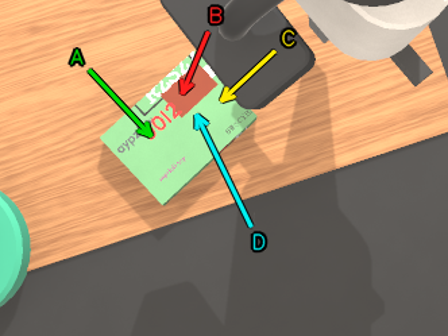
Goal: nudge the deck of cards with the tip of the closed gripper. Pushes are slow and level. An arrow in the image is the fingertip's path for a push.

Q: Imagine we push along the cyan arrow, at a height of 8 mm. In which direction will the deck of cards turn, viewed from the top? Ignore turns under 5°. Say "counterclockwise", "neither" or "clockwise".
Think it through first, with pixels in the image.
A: The push goes from [250, 225] to [197, 116].
In the image, it goes mostly up.
The center of mass is at [179, 128].
The push's line passes right of the center of mass.
Pushing up, right of the center of mass, turns it counterclockwise.
Answer: counterclockwise
